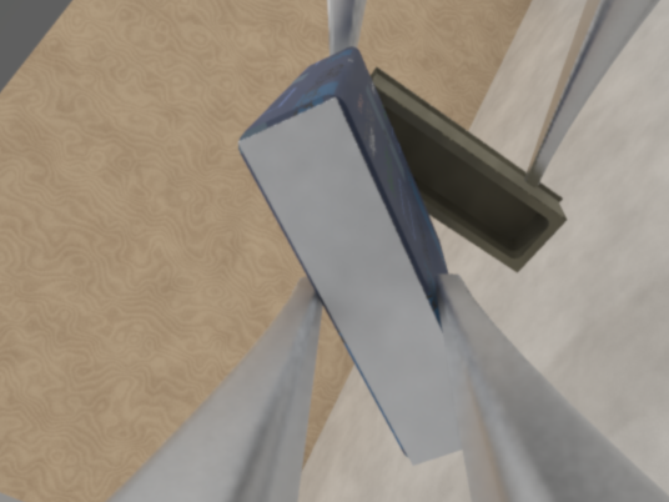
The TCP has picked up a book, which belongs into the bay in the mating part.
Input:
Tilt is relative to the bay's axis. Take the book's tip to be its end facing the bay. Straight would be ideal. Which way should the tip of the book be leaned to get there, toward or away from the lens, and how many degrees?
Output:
Toward the lens, 4.4°
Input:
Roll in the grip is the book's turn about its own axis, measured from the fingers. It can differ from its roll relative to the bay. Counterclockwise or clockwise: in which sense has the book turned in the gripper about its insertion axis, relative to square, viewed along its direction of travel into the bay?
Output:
Counterclockwise
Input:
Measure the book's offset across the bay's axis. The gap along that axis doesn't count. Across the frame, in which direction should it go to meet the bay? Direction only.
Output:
right
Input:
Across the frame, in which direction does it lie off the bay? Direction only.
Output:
left
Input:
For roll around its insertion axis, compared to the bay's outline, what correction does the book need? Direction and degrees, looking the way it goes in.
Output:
Counterclockwise 32.8°
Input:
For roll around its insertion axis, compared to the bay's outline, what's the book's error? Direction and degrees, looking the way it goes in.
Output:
Clockwise 32.8°
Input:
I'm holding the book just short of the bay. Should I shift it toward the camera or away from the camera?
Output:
I should shift it away from the camera.
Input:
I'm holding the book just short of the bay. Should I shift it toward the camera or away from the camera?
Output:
I should shift it away from the camera.
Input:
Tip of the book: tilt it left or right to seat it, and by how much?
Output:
Right by 4.9°
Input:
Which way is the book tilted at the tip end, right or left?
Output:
Left
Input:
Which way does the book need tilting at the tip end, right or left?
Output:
Right
